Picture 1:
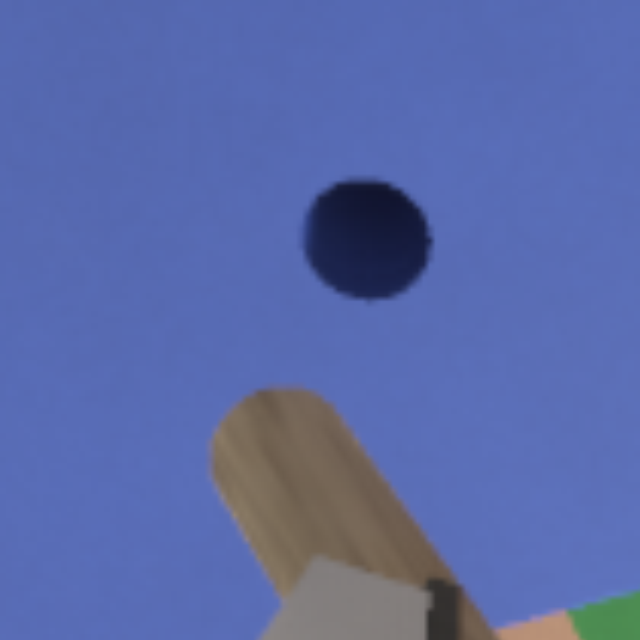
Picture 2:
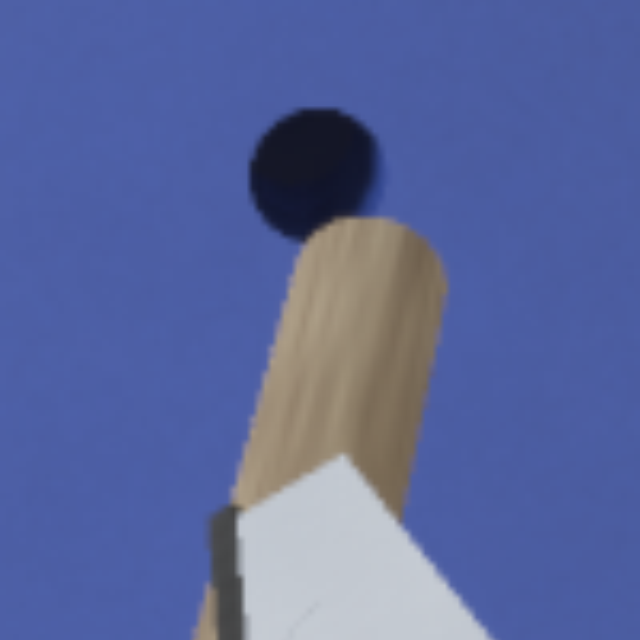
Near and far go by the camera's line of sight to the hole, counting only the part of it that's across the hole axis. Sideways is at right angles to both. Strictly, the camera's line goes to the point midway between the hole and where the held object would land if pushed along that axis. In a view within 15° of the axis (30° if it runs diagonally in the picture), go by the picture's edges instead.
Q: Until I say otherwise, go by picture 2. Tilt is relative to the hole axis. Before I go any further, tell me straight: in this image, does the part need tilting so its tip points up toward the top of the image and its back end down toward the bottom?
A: No
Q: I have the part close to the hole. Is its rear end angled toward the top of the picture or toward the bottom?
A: Bottom
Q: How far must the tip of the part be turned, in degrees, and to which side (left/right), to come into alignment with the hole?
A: 10 degrees, left
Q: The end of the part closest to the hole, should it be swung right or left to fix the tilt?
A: It should be swung left.
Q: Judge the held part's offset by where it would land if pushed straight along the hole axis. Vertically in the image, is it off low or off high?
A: Low
